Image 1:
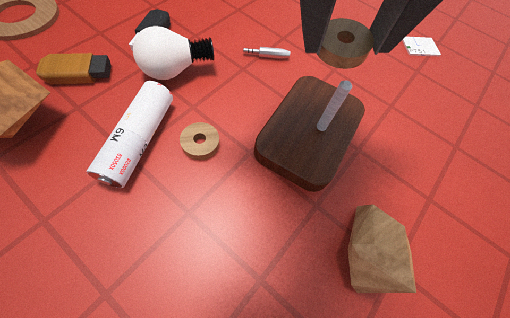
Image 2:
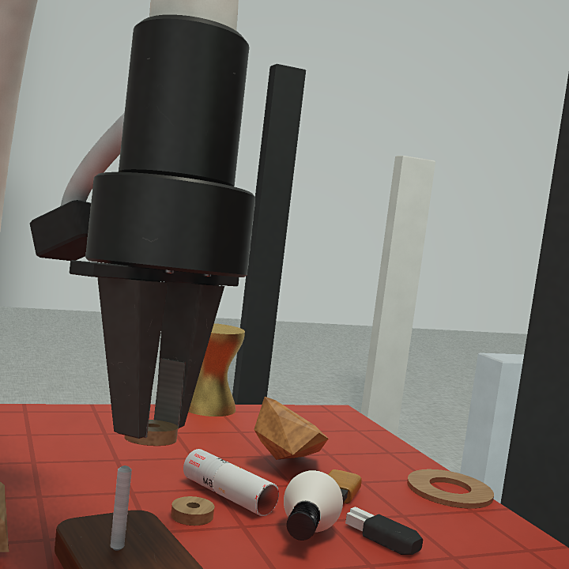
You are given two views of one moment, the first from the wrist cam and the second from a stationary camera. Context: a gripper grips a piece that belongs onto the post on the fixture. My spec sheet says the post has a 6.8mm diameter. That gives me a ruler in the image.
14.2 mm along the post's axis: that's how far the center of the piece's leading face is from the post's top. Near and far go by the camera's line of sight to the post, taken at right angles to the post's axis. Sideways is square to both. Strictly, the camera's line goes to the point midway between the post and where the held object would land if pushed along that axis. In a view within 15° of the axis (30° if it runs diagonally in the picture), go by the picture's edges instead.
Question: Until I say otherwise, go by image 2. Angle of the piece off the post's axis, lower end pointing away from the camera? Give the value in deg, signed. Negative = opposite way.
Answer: -5
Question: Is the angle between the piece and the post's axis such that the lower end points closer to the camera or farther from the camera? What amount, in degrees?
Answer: closer, 5°
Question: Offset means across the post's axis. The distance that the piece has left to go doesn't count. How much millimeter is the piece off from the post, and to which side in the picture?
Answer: 11.0 mm to the right
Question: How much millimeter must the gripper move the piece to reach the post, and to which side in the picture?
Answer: 11.0 mm to the left
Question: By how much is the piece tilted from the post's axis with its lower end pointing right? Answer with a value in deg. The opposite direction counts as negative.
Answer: 0
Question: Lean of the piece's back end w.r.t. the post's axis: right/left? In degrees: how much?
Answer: 0°
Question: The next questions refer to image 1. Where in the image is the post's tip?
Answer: (347, 83)
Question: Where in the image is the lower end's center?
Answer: (340, 49)
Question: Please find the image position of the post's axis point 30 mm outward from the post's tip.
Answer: (377, 31)
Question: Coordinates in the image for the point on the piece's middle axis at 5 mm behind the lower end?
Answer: (344, 40)
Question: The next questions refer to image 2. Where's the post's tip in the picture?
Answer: (125, 467)
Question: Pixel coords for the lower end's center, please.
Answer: (150, 439)
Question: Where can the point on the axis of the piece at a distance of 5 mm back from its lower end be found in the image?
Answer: (151, 429)
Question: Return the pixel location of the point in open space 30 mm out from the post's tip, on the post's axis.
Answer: (130, 408)
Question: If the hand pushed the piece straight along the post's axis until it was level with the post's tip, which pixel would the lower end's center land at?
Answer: (147, 466)
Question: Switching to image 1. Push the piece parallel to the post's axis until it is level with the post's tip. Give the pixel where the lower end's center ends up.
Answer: (330, 71)
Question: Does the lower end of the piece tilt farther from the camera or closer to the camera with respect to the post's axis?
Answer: farther
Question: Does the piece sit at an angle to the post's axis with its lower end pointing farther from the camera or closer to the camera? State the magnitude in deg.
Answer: farther, 5°
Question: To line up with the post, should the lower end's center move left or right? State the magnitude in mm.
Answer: right, 10.9 mm
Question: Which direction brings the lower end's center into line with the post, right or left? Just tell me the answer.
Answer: right
